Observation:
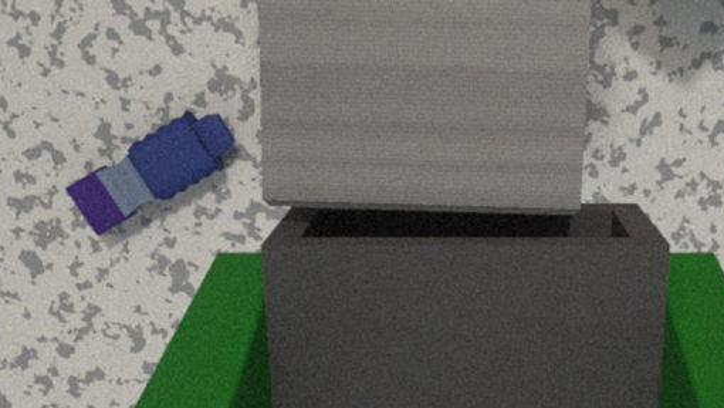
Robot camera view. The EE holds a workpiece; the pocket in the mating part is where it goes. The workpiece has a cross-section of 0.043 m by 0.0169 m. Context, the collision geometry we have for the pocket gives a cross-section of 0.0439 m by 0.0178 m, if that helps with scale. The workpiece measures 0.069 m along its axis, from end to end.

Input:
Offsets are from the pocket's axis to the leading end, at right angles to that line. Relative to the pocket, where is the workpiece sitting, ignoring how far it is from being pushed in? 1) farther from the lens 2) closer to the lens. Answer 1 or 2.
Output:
1

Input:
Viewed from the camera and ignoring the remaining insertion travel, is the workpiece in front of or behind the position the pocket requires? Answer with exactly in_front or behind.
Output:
behind

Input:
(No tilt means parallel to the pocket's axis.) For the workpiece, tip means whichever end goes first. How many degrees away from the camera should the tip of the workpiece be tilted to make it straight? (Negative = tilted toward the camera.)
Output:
7.9°

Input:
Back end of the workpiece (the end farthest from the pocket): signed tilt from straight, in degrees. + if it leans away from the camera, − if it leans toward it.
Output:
7.9°

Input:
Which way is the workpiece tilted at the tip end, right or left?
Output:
Left

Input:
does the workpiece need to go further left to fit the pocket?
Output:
no

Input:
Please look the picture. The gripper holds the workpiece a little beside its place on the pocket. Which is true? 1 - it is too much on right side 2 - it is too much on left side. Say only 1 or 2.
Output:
2

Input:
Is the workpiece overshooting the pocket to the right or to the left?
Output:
left
